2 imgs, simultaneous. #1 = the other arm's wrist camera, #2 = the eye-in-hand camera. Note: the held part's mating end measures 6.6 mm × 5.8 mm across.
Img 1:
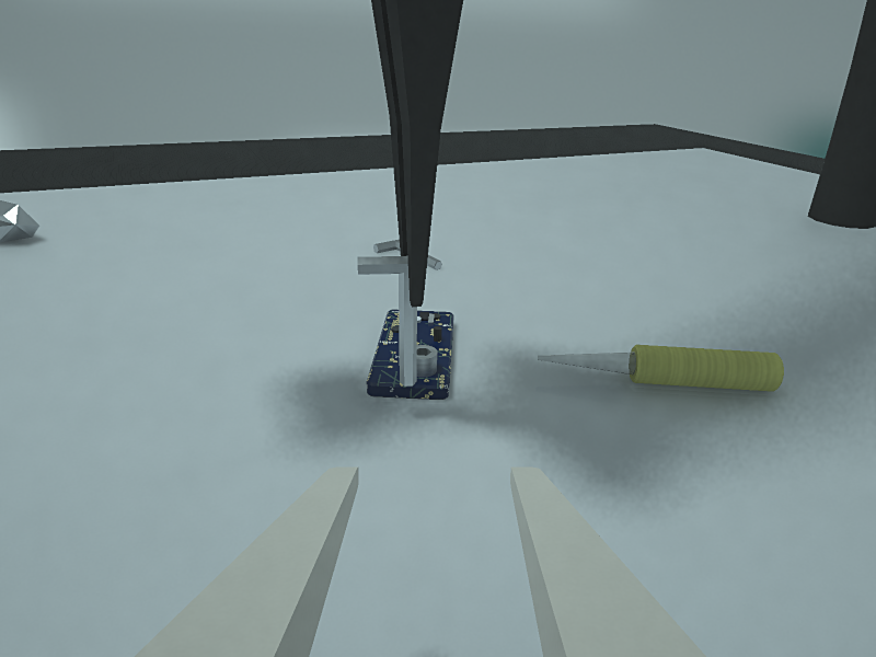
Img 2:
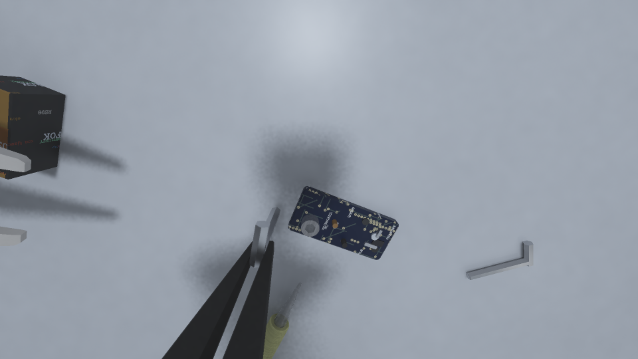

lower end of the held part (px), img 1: [408, 382]
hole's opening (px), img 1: [422, 351]
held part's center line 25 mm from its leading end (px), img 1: [408, 326]
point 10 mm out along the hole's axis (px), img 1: [423, 331]
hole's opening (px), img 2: [310, 228]
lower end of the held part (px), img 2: [276, 211]
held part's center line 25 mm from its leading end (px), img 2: [268, 230]
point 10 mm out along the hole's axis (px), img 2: [310, 236]
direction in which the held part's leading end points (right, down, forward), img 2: [0.00, -0.30, 0.95]
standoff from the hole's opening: 0.3 mm
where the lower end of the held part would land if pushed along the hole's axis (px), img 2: [276, 210]
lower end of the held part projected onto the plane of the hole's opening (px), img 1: [408, 383]
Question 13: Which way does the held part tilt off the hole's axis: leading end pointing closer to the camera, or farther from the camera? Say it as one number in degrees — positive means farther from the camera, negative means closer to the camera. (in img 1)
3
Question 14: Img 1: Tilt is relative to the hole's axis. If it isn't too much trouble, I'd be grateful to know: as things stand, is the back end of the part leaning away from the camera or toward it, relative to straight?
Toward
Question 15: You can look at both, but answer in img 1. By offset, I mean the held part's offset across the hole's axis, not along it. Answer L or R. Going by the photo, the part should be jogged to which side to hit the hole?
R
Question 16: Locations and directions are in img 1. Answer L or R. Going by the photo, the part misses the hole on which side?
L
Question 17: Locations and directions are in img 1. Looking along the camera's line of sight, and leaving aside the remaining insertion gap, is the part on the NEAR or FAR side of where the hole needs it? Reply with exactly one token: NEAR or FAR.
NEAR
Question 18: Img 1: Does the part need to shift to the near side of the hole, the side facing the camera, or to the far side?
far
